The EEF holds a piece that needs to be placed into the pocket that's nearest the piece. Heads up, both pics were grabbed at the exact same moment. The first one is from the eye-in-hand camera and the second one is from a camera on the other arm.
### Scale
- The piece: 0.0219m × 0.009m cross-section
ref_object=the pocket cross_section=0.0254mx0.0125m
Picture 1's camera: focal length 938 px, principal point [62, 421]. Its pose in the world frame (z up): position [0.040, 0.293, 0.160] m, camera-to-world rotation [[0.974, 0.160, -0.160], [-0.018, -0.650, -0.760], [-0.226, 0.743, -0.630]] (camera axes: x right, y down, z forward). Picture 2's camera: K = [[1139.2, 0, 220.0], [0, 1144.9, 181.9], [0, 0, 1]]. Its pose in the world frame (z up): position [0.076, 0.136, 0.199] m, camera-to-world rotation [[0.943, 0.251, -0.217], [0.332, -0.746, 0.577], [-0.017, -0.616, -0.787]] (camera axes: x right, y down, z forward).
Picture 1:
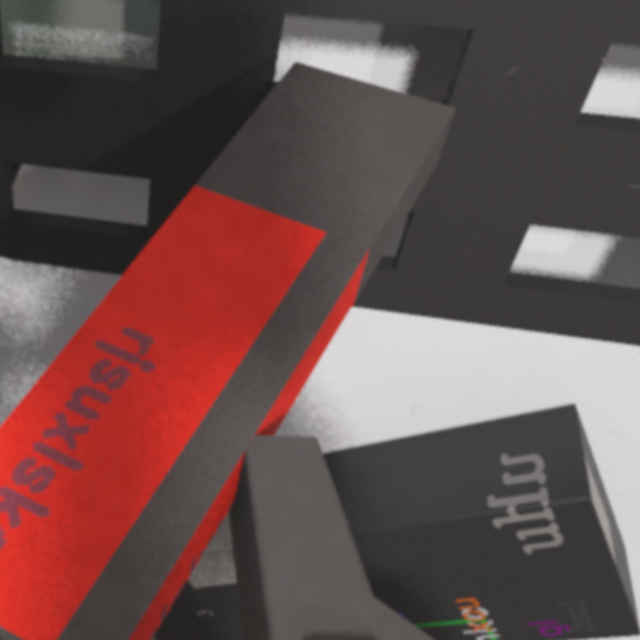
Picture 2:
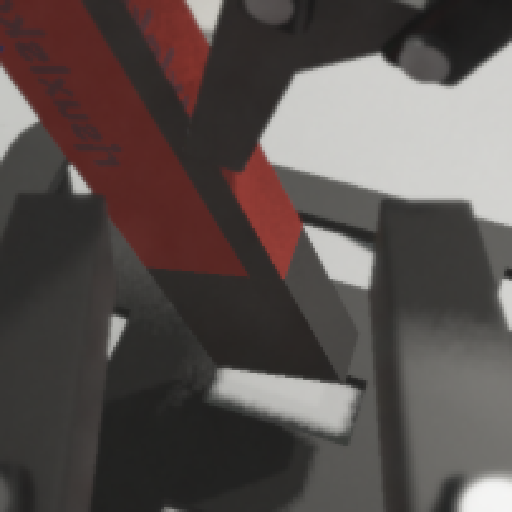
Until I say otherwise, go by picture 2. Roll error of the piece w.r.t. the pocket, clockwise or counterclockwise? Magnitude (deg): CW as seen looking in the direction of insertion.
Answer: 0 degrees
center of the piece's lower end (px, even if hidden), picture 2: [288, 352]

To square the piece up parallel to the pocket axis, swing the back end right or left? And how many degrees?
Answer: right, 20 degrees

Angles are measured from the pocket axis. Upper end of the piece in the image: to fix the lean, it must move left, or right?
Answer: right
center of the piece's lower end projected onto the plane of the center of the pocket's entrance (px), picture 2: [285, 391]
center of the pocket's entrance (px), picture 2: [284, 390]
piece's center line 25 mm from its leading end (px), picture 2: [233, 265]
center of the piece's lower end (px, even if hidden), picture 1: [367, 111]

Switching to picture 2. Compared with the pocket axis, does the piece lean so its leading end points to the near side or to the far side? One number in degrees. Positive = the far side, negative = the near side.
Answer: 0
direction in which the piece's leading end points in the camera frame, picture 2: [0.35, 0.61, 0.71]
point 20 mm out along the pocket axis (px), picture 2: [288, 329]
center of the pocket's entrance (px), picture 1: [367, 63]
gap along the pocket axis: 12.9 mm
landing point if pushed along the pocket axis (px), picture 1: [369, 63]
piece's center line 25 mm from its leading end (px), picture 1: [290, 221]
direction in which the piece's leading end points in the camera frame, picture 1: [0.53, -0.70, 0.48]
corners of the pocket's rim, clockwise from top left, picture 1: [285, 12], [473, 29], [446, 112], [271, 94]
